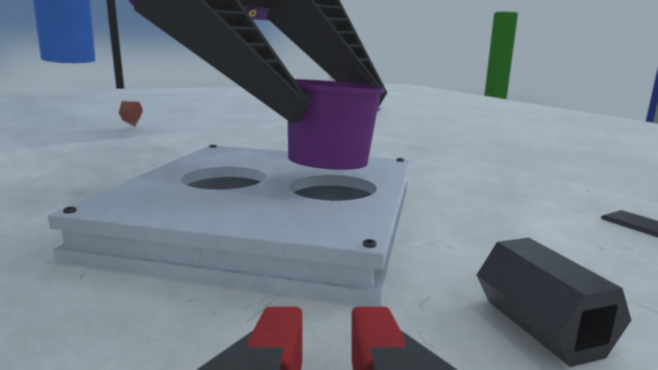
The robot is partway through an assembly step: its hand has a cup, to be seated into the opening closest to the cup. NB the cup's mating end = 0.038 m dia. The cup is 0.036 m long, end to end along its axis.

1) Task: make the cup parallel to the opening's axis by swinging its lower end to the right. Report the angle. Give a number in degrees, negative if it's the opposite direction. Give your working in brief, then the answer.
Lower end at x=327, y=160
30 mm back along its center line: x=333, y=96
If it were straight, that would be at x=329, y=96
The difference has a component of 4.0 px to the right
At about 2.18 px/mm, that's 4.0 / 2.18 = 1.8 mm
Its top leans asin(1.8 / 30) = 3° that way, so its lower end points to the left
Final answer: +3
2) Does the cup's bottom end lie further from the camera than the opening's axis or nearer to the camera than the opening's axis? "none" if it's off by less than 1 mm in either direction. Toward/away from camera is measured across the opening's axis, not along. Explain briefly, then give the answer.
Lower end at x=327, y=160, opening at x=332, y=186
Gap along the axis ≈ 12.2 mm
Pushed straight in, it lands at x=327, y=184
Its miss has a component of 1.8 px further from the camera
Scale that way ≈ 0.6 px/mm
Offset = 1.8 / 0.6 = 3.0 mm
Final answer: further
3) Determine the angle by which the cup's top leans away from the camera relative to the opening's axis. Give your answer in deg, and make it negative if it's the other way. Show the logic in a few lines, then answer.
If it were straight, the cup would be seen about 76° from end-on
It's seen about 78° from end-on
Its top leans 78 - 76 = 2° further from the camera, so its lower end points nearer to the camera
Final answer: +2
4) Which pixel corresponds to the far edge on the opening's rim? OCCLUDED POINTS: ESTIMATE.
x=332, y=174
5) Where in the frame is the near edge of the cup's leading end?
x=327, y=169
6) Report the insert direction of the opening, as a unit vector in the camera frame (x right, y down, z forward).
[-0.02, 0.95, 0.30]
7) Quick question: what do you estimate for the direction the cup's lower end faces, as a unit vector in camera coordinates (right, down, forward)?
[-0.08, 0.96, 0.27]
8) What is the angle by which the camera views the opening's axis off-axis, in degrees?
73°
